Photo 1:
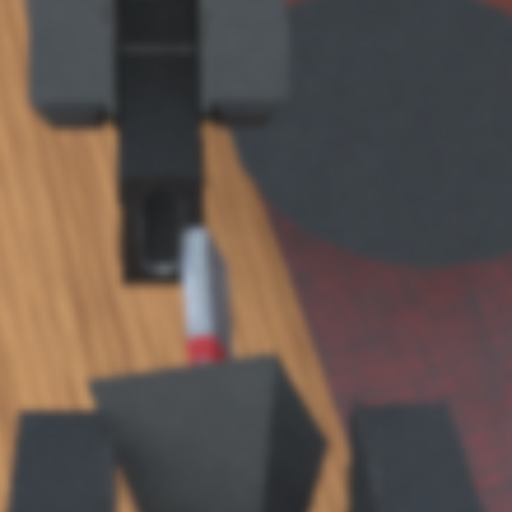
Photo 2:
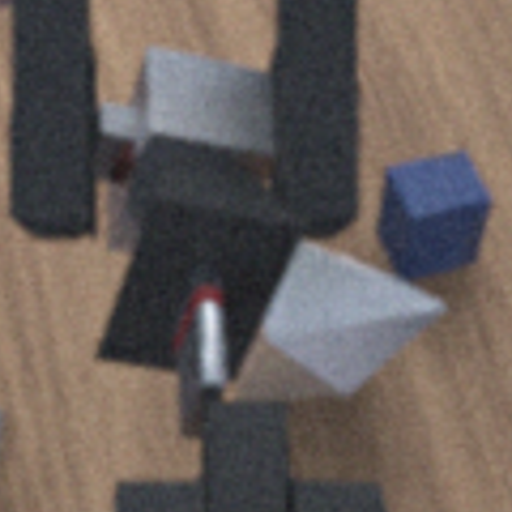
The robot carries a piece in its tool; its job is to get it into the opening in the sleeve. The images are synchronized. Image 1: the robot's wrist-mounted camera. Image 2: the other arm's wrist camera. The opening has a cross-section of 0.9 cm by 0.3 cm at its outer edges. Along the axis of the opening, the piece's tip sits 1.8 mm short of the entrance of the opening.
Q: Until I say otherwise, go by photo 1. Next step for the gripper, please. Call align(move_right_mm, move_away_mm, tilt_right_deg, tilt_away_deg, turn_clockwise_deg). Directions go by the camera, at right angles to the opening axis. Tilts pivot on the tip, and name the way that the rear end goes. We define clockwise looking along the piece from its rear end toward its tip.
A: align(-3.4, -0.2, -1, -17, 16)
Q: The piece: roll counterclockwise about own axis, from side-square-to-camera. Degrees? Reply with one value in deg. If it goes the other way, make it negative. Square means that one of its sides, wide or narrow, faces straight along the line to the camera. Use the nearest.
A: 13
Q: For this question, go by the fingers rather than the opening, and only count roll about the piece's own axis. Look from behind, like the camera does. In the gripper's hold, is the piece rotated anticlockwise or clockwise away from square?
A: It's rotated anticlockwise by 16 degrees.
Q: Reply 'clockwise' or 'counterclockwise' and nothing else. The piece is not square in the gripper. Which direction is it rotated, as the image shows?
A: counterclockwise
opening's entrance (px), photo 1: (161, 233)
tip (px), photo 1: (204, 249)
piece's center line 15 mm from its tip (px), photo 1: (215, 425)
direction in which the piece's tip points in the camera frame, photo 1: [-0.04, -0.95, 0.31]
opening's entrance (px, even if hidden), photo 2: (242, 431)
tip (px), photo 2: (202, 412)
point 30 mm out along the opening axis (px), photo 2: (236, 136)
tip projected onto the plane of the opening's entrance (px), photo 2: (202, 431)
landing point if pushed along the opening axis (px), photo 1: (203, 233)
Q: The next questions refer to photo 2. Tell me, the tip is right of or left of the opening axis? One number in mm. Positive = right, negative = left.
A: -3.4
